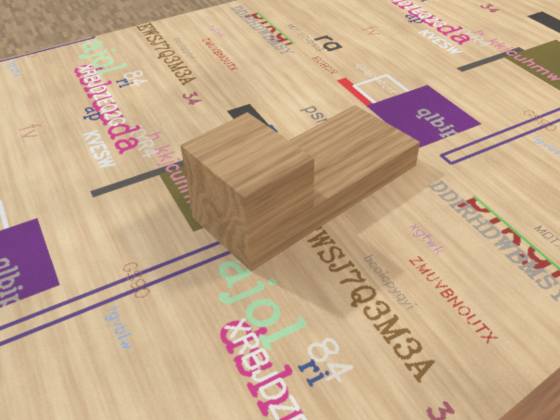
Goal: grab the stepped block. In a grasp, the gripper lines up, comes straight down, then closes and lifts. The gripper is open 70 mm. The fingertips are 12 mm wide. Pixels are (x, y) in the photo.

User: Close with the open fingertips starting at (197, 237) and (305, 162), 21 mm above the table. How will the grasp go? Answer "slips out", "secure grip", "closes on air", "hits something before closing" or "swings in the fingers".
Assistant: secure grip
